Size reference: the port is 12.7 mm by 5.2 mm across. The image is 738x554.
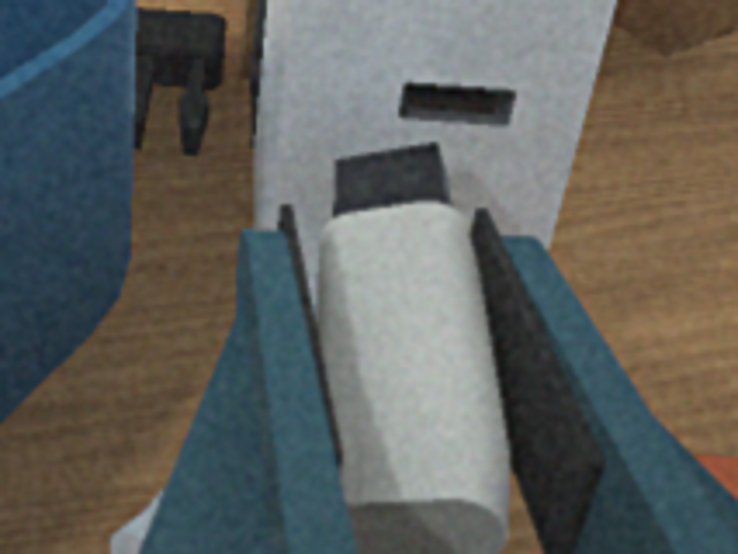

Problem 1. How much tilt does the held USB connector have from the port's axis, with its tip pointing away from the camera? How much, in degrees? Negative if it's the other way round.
+2
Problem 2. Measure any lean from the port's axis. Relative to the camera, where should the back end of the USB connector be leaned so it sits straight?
Away from the camera
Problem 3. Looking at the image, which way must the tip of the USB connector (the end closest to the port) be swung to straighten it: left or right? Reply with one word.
left
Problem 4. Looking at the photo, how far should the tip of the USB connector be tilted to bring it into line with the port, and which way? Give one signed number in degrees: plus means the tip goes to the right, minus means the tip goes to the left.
-5°
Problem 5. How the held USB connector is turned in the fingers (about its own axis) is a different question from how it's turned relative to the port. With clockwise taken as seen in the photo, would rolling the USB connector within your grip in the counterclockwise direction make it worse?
Yes
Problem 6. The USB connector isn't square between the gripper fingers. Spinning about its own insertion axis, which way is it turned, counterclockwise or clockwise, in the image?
counterclockwise
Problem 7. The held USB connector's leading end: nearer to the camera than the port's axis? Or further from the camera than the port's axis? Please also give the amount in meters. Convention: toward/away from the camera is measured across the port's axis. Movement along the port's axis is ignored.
Further, 0.0037 m
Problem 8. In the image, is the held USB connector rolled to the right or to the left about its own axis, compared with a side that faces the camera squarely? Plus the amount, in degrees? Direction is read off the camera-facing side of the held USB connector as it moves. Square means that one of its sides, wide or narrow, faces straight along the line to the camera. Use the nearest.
Left, 12 degrees
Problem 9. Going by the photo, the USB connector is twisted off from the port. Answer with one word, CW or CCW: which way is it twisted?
CCW
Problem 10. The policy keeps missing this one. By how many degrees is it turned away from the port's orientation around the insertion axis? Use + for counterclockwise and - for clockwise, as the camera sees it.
22°
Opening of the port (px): x=456, y=104
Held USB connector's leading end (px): x=389, y=164
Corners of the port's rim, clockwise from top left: x=403, y=81, x=517, y=89, x=509, y=127, x=397, y=118
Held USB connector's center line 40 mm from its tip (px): x=409, y=481
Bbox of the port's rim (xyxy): [397, 81, 517, 127]
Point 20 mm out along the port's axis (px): x=497, y=225
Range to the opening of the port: 12.0 cm
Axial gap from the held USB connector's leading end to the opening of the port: 0.0036 m
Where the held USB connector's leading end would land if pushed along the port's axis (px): x=385, y=145
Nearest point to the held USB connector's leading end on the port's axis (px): x=462, y=123
